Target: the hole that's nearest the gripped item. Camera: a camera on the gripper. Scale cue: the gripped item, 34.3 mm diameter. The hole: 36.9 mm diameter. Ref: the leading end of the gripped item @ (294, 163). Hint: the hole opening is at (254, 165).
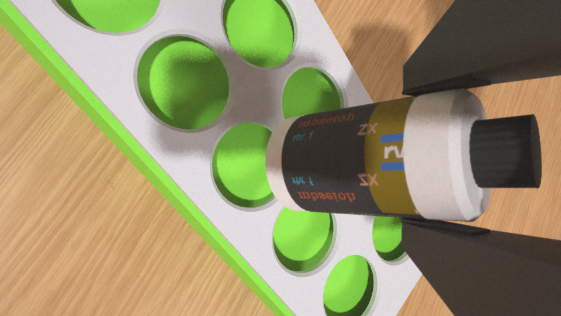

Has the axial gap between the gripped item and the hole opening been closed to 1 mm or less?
No

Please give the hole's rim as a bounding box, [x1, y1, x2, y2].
[213, 122, 290, 208]

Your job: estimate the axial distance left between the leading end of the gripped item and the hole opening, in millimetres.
25

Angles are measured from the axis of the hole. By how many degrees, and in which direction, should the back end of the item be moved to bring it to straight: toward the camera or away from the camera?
16.6°, toward the camera

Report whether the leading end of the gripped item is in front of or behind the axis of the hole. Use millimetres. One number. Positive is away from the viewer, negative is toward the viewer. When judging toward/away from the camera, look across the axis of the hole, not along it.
4

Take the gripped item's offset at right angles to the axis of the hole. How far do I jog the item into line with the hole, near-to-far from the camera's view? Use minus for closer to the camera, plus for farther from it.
-4 mm

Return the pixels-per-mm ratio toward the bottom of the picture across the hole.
2.3

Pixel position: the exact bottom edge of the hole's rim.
(252, 208)

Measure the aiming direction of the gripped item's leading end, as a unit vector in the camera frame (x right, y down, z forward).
[-0.74, 0.06, 0.67]

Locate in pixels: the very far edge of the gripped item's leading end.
(318, 166)

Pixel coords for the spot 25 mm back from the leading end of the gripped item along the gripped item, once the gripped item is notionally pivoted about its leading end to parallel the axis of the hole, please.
(337, 165)

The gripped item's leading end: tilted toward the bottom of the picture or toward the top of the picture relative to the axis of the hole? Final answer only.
Down

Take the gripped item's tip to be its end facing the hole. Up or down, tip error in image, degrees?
Down 4.5°

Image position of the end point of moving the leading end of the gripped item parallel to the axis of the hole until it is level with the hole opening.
(262, 162)
